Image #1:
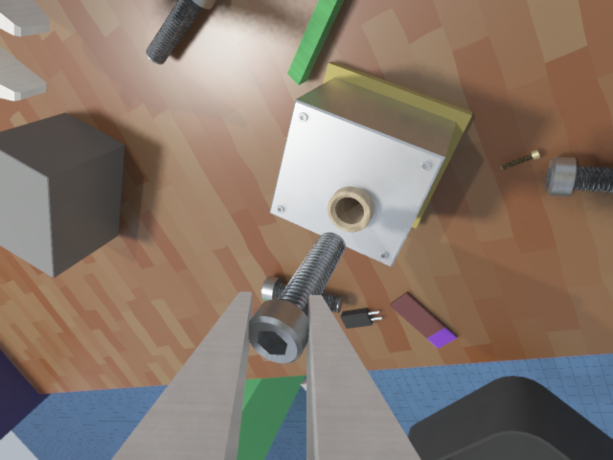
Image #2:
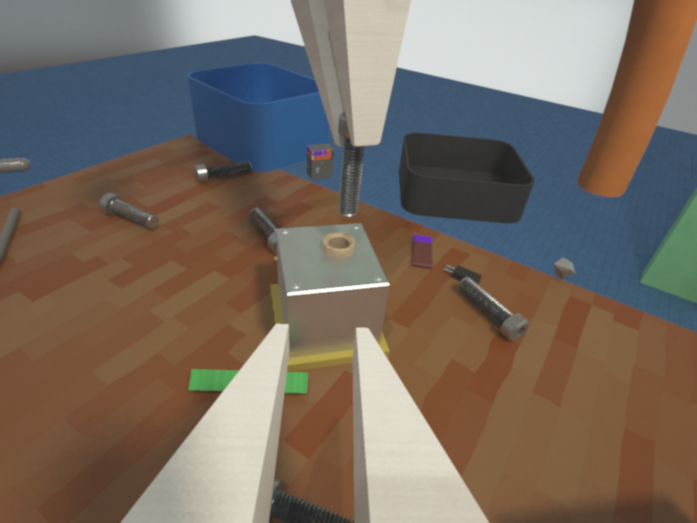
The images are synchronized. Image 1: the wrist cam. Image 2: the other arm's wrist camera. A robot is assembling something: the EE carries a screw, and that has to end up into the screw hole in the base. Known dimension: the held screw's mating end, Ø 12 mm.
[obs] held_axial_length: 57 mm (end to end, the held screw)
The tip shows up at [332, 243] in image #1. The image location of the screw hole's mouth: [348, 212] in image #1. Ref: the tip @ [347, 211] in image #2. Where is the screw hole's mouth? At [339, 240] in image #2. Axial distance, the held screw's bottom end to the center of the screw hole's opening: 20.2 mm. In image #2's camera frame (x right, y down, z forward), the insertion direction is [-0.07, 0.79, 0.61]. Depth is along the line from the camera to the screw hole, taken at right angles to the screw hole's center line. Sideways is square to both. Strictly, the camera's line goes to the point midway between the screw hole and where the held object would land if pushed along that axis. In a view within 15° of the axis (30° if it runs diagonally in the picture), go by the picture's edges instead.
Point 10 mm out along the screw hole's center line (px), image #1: [341, 223]
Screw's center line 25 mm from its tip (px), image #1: [310, 280]
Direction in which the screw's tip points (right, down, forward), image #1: [0.36, -0.50, 0.79]
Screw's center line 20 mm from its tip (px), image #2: [350, 180]
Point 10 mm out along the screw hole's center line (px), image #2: [339, 227]
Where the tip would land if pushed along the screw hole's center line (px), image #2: [345, 239]
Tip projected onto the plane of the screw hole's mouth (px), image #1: [346, 221]
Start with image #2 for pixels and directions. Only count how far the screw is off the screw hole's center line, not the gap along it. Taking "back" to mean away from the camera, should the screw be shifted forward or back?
forward
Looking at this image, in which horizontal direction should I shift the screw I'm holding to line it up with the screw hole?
To the left.
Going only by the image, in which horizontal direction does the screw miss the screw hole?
Rightward
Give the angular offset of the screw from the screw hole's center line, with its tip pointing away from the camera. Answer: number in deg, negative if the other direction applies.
-1
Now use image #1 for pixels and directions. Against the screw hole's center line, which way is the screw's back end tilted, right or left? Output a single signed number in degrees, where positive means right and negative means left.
1
